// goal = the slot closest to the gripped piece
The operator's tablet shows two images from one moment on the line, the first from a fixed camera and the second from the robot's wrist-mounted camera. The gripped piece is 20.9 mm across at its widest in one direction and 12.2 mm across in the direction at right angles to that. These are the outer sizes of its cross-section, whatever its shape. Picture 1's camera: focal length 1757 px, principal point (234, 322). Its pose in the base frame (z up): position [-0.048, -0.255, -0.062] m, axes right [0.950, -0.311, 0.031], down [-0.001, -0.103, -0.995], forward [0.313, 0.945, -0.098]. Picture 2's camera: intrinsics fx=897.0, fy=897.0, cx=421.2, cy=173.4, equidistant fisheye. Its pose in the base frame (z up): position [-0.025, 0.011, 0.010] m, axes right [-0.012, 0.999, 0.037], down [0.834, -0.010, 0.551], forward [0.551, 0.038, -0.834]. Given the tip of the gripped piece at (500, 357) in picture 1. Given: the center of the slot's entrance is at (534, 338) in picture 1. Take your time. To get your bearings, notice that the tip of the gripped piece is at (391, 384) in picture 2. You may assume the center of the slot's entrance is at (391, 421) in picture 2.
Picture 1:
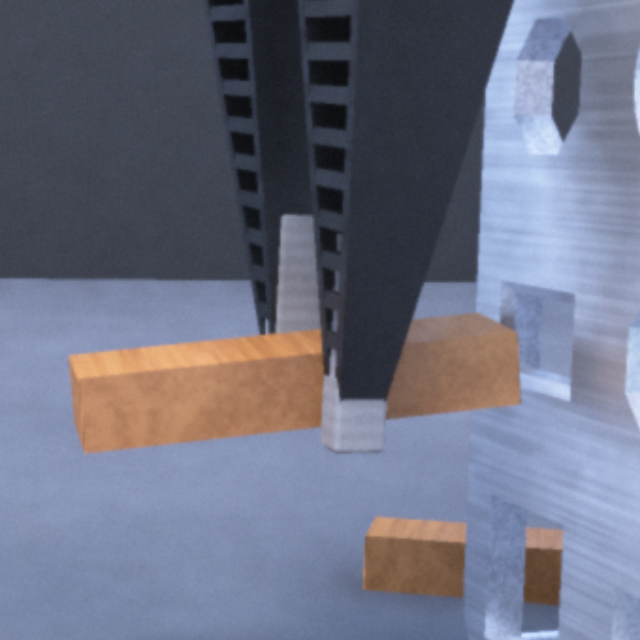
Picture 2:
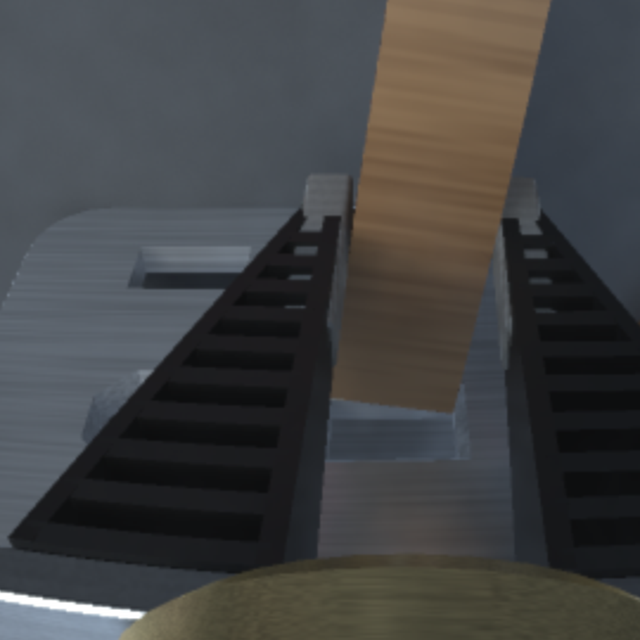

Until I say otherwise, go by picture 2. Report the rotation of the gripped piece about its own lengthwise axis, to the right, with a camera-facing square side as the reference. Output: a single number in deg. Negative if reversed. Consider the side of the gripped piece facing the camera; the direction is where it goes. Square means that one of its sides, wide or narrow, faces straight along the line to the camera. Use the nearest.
+6
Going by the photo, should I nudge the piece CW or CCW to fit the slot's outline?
Nudge it 3° CCW.
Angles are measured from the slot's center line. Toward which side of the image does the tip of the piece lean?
Left
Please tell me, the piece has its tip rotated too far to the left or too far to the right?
Too far to the left.
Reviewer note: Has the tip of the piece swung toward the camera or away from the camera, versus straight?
The tip has swung 7° toward the camera.
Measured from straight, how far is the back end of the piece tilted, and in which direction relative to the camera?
7°, away from the camera
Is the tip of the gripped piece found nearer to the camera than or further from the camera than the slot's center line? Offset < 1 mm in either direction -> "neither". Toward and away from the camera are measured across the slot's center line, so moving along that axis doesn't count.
Further
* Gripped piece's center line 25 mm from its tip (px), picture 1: (356, 372)
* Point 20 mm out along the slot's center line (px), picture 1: (426, 338)
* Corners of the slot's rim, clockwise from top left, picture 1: (506, 292), (568, 304), (564, 387), (502, 369)
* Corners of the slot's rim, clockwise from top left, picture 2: (328, 393), (453, 391), (458, 450), (325, 452)
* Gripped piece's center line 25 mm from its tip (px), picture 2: (414, 262)
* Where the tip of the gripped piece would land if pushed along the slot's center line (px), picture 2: (391, 408)
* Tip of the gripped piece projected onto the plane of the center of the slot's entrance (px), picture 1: (533, 356)
